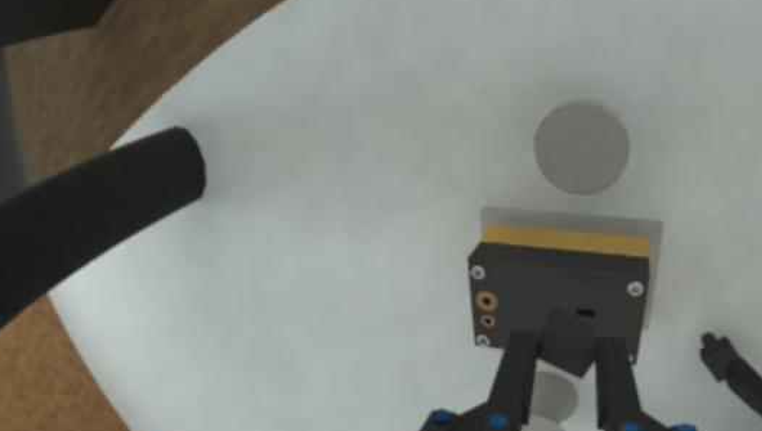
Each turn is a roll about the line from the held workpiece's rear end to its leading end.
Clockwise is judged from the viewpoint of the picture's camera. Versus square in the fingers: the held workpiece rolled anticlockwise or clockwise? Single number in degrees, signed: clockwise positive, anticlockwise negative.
25
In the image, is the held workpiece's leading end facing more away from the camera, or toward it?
away
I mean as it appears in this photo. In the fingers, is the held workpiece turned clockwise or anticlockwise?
clockwise
